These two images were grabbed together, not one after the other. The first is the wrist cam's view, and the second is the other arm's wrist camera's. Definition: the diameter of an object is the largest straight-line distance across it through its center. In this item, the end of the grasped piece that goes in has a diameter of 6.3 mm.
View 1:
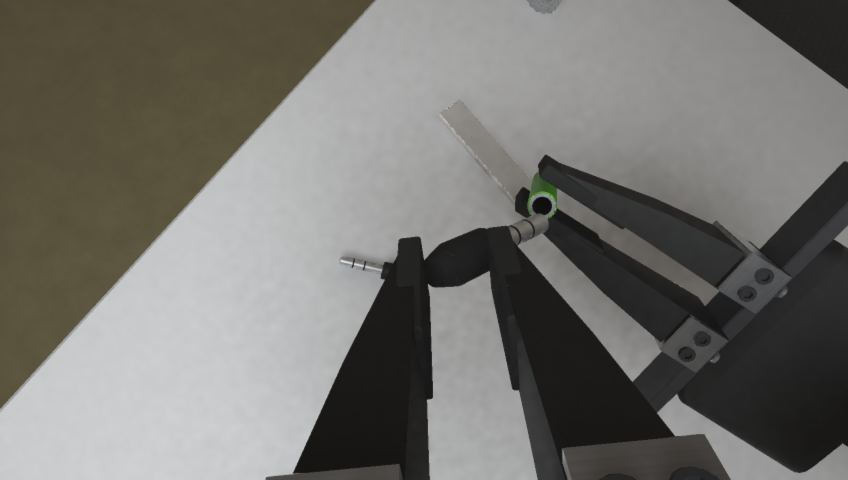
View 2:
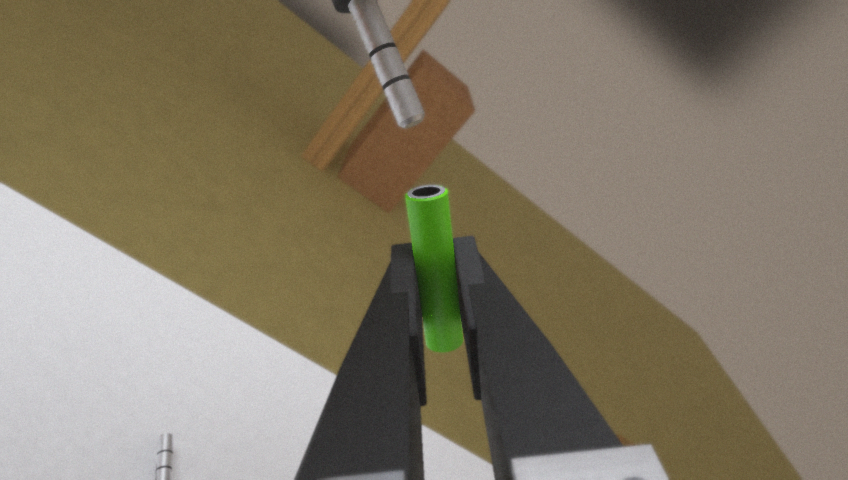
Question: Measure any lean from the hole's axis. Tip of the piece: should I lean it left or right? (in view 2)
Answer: Left.
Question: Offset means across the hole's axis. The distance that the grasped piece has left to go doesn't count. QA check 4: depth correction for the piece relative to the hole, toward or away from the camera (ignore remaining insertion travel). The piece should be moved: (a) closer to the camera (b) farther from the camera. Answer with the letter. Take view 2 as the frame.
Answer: b
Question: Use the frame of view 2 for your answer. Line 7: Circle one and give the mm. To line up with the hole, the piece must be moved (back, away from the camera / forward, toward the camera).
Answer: Back, away from the camera, 0.8 mm
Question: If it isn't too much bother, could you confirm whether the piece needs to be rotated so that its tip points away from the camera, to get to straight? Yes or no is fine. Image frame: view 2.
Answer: Yes
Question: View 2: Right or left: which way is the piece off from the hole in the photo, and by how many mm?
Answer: Left, 0.9 mm
